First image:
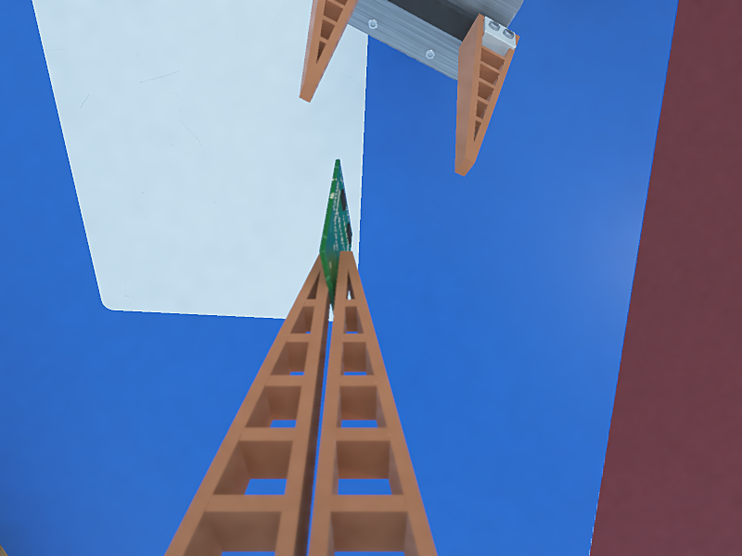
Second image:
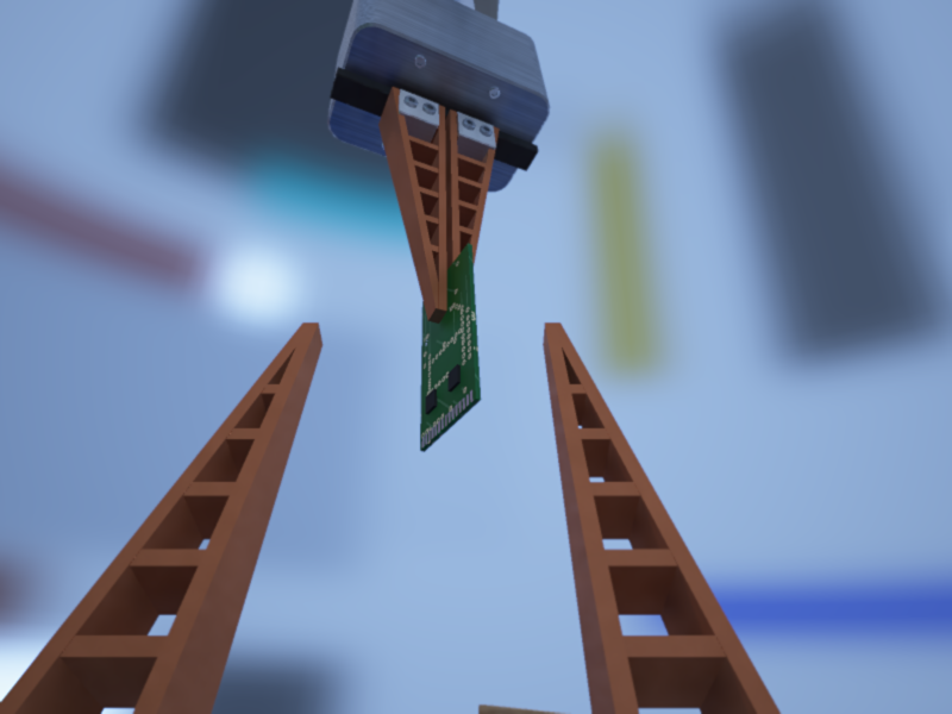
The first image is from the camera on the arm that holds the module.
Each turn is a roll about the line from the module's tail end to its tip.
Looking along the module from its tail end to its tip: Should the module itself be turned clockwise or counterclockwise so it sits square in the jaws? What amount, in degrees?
clockwise, 7 deg
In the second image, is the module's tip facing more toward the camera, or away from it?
toward
